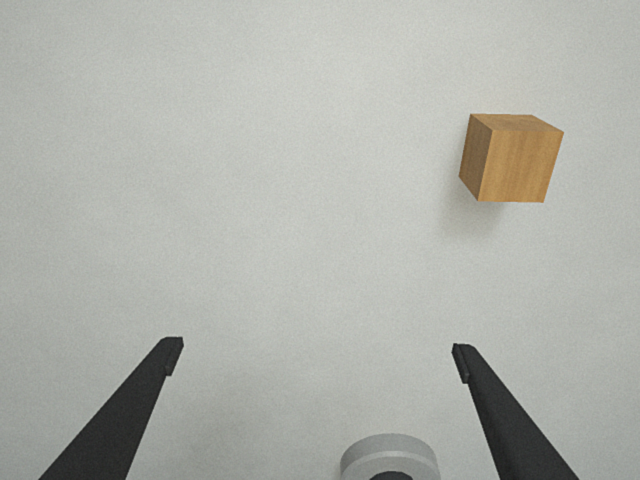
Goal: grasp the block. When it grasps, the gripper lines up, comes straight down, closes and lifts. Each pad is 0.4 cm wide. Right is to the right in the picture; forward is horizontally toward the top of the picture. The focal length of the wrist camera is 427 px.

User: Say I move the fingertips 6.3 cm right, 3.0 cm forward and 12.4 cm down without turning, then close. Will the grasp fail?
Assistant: Yes.
